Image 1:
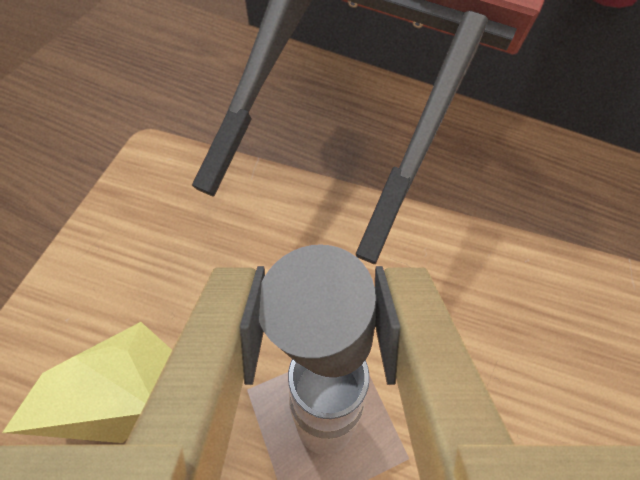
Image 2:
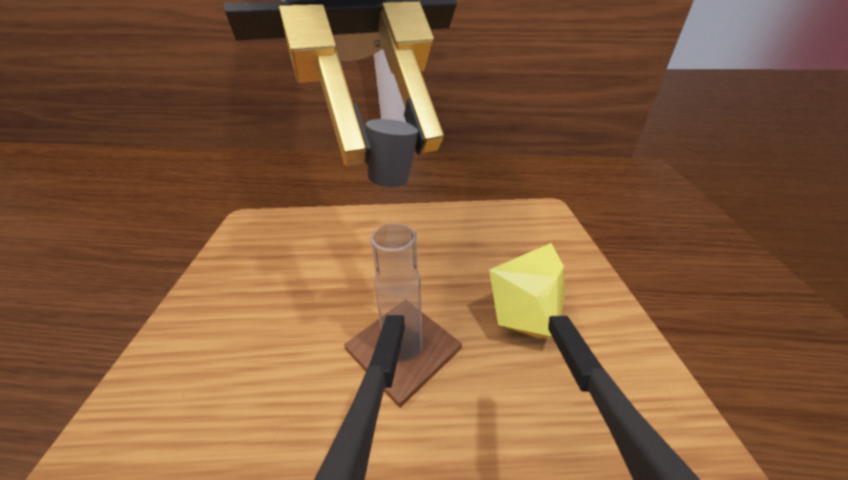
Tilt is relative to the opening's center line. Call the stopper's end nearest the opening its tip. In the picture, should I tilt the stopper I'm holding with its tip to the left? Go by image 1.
Yes

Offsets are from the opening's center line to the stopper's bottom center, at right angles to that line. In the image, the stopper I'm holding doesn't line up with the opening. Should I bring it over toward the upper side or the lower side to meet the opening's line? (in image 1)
lower

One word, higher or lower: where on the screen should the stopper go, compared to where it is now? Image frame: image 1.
lower

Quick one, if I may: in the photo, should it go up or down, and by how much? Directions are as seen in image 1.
Down, 0.8 mm
